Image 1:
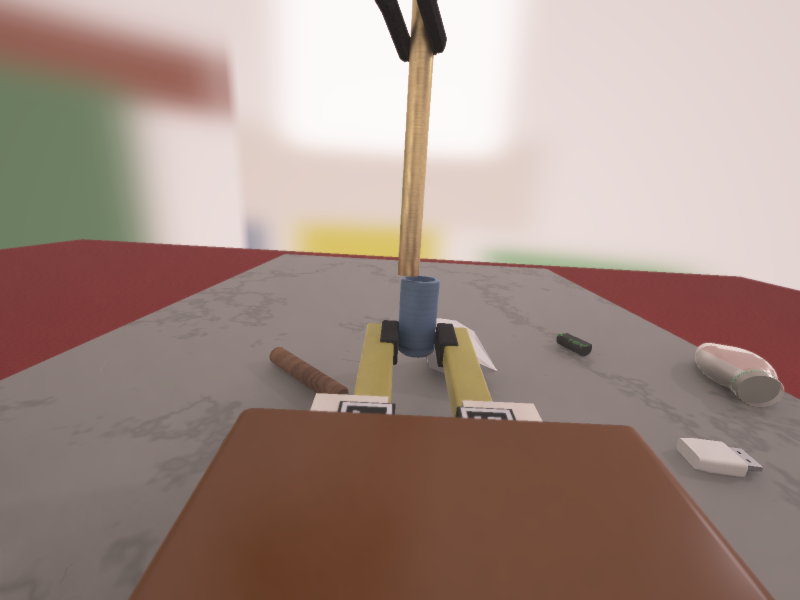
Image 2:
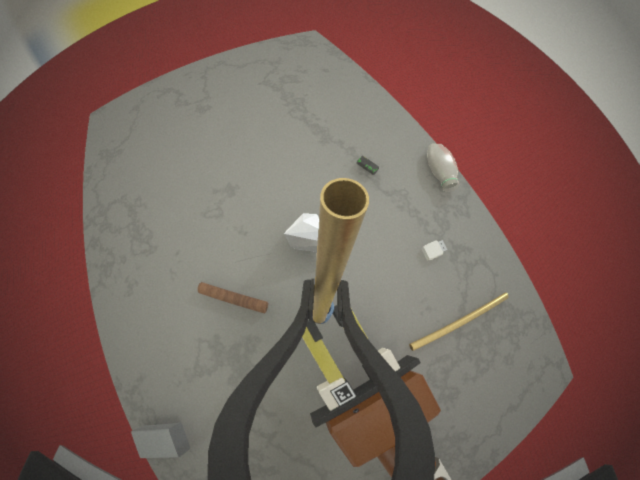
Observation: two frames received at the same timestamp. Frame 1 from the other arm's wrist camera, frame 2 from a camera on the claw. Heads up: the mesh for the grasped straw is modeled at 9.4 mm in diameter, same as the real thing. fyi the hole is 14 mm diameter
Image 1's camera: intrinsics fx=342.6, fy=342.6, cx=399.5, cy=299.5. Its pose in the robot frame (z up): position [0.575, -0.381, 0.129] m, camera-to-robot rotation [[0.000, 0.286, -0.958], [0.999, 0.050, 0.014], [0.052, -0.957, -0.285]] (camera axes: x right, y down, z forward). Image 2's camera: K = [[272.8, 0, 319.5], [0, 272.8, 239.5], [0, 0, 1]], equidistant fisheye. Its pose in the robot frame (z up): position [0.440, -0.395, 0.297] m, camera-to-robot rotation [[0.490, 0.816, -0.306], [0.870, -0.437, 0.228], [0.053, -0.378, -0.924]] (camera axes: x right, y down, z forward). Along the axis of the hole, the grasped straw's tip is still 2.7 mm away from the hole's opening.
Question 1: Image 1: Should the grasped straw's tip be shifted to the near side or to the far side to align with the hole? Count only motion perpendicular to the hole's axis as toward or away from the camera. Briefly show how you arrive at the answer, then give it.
Leading end at (408,274), hole at (420,278)
Gap along the axis ≈ 2.7 mm
Pushed straight in, it lands at (407,280)
Its miss has a component of 2.6 px to the near side
Scale that way ≈ 0.41 px/mm
Offset = 2.6 / 0.41 = 6.3 mm
=> far side
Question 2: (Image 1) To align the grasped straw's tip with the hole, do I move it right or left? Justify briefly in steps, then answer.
Leading end at (408,274), hole at (420,278)
Gap along the axis ≈ 2.7 mm
Pushed straight in, it lands at (407,280)
Its miss has a component of 12.5 px left
Scale that way ≈ 2.2 px/mm
Offset = 12.5 / 2.2 = 5.7 mm
=> right
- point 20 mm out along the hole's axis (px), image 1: (423,234)
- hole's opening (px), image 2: (322,306)
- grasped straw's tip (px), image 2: (319,317)
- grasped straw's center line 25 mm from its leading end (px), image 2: (320,311)
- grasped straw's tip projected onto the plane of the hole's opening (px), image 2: (319,317)
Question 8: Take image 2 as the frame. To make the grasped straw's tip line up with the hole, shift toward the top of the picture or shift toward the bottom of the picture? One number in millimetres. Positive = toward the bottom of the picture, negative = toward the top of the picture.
-8.3
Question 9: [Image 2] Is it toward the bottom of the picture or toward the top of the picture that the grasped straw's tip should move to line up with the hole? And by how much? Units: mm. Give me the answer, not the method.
8.3 mm up
